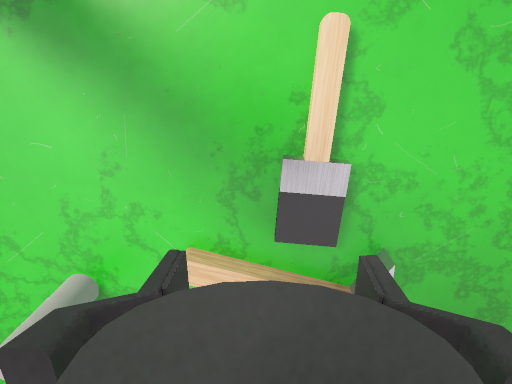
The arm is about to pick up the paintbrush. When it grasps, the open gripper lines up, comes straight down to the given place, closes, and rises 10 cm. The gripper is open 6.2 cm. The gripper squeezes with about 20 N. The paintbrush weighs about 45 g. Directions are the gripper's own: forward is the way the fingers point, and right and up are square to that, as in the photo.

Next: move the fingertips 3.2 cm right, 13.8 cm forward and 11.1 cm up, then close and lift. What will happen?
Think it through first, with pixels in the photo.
Open fingertips: (276, 10) and (372, 8)
Their height above the table: 0.4 cm
Way in: clear.
The fingers overlap it by 0.8 cm from their tips.
Width at the pads: 1.7 cm
Once gripped, the pads press on it head-on.
Weight: about 45 g
Center of mass: (315, 165), 9.9 cm horizontally from the middle of where it's gripped
The pads can hold that.
Answer: It's held firmly, and lifts cleanly.

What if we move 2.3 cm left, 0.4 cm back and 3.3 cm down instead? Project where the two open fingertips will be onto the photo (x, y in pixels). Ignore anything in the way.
(136, 347) and (289, 354)

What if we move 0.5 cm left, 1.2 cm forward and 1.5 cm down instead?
(187, 287) and (333, 292)
